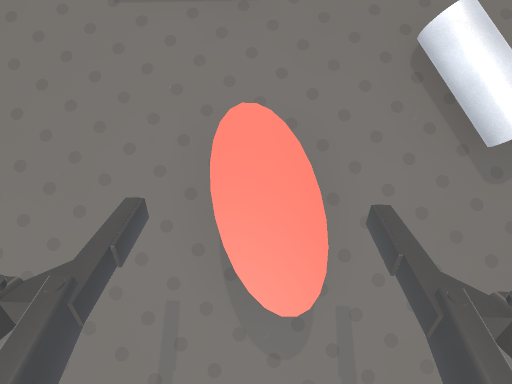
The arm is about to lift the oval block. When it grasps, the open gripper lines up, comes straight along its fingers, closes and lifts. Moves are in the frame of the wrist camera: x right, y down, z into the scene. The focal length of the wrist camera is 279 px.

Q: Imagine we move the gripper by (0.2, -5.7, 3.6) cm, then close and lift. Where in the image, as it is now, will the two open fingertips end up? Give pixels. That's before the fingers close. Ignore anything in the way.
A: (179, 94) and (344, 98)

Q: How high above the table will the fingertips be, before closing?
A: 3.0 cm

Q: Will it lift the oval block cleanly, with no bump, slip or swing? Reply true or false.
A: false

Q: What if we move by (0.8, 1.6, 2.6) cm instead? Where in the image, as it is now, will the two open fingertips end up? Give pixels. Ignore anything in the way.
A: (184, 237) and (362, 242)

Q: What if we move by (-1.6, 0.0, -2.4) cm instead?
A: (65, 212) and (347, 221)

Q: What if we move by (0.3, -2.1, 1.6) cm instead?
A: (168, 159) and (360, 164)

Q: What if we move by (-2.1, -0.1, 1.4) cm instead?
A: (112, 203) and (307, 209)

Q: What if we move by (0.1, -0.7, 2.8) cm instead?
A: (171, 190) and (347, 195)
